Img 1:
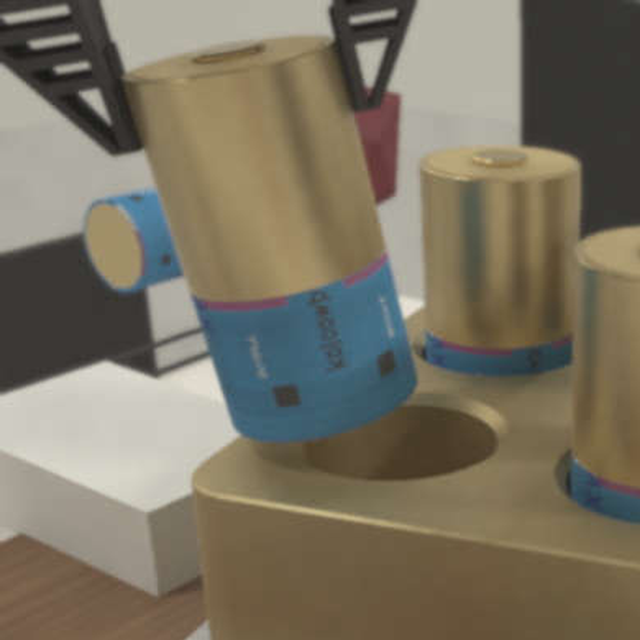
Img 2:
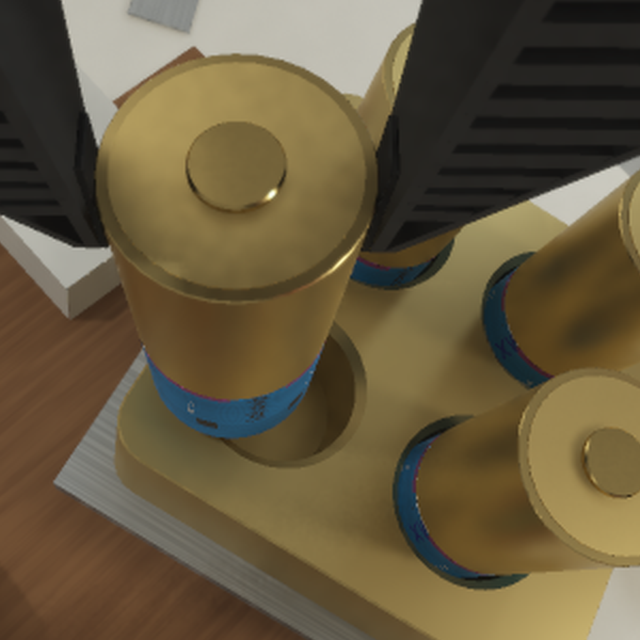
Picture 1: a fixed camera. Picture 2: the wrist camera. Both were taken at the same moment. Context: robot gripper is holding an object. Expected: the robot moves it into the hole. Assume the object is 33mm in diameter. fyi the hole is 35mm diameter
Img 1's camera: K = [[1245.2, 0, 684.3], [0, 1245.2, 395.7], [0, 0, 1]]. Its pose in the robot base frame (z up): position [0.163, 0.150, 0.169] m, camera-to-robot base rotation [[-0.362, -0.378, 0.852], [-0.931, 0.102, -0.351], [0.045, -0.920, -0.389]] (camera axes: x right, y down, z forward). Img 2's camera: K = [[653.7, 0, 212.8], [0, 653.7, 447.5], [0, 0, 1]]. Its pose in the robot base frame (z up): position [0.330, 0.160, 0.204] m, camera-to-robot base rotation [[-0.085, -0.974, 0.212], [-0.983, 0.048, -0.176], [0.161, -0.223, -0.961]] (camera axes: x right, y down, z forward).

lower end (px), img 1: (326, 400)
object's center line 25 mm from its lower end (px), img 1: (289, 269)
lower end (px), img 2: (231, 361)
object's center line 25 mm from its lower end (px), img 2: (232, 307)
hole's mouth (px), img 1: (401, 433)
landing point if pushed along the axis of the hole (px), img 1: (329, 435)
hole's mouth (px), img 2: (282, 381)
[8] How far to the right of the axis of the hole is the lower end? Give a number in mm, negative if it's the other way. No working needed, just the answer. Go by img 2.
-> -12.7
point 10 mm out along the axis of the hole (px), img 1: (399, 382)
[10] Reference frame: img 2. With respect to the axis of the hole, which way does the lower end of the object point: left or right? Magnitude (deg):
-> 10 deg right
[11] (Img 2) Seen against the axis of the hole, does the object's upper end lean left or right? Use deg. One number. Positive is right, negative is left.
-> -10
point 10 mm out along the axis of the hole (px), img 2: (295, 365)
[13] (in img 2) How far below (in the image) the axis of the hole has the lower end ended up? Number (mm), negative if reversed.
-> -1.3
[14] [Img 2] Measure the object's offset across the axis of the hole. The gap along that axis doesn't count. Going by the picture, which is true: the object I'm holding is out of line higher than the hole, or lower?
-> higher
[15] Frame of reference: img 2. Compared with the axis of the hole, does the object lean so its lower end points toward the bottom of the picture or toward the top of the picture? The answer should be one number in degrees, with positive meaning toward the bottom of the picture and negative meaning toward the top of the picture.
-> 0
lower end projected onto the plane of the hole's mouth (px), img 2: (225, 372)
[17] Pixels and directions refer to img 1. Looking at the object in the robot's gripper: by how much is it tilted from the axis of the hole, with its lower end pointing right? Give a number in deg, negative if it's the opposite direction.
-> 10
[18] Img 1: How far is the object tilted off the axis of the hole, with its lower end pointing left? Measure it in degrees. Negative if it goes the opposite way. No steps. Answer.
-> -10
